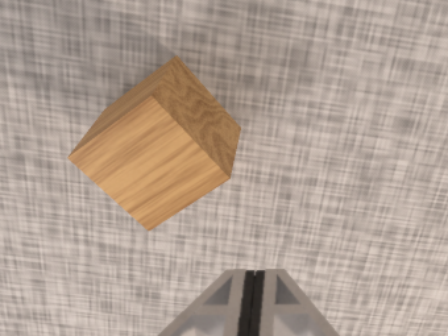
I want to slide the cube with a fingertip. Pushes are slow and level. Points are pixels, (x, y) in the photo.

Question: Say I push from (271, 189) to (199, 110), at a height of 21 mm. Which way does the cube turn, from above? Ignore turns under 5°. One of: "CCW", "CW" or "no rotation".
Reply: CCW
